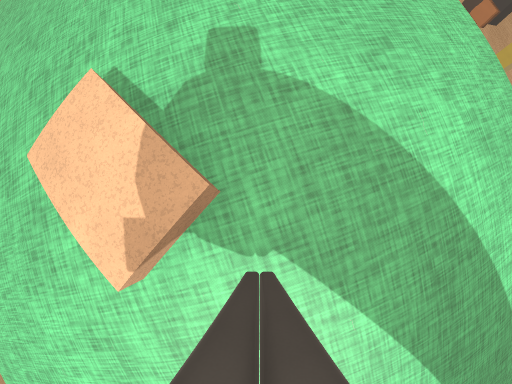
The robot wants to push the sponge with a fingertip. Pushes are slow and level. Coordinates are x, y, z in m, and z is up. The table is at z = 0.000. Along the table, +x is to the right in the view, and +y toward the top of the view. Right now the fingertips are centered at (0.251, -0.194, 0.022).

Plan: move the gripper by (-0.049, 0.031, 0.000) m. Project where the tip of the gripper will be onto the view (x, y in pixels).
(150, 207)

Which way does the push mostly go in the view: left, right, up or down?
left

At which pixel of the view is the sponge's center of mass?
(108, 171)

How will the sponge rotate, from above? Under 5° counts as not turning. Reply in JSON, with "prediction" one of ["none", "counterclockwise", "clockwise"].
{"prediction": "none"}
